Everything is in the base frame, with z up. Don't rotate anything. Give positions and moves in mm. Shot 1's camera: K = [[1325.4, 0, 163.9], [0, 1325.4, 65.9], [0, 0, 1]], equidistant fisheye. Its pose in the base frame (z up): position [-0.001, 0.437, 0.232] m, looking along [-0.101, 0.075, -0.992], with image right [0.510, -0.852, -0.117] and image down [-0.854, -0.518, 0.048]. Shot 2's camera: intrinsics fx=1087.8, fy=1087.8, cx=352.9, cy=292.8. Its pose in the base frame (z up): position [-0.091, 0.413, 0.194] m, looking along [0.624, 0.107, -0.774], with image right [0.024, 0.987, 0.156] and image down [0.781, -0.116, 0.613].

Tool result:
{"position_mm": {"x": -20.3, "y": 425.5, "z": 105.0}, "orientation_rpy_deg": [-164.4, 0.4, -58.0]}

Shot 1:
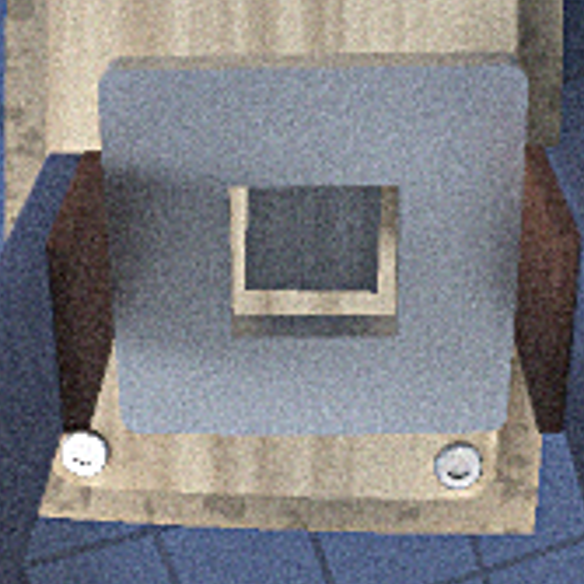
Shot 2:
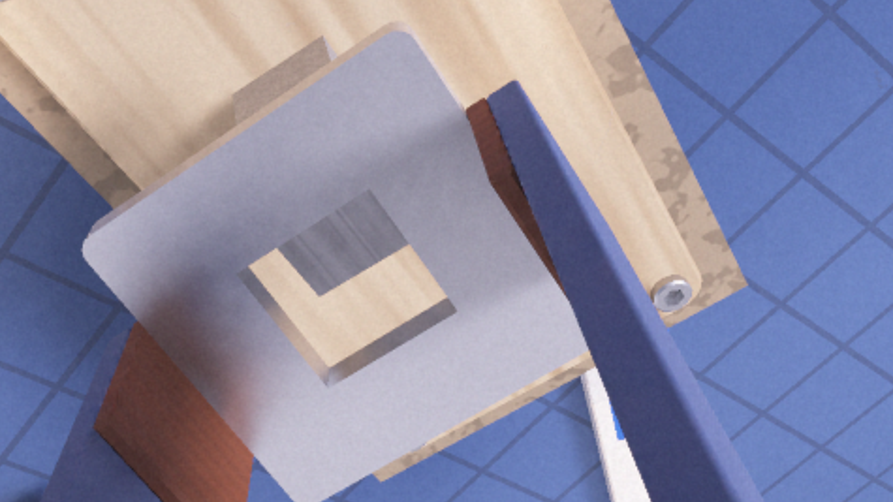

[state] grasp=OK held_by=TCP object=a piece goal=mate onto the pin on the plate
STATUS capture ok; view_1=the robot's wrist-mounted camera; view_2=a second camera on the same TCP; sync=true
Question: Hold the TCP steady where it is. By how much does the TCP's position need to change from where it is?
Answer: {"x": 0.0, "y": 0.0, "z": 0.0}

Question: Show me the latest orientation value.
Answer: [-164.4, 0.4, -58.0]

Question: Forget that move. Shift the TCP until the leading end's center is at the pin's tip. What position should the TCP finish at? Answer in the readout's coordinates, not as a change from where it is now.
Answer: {"x": -20.2, "y": 425.7, "z": 96.2}
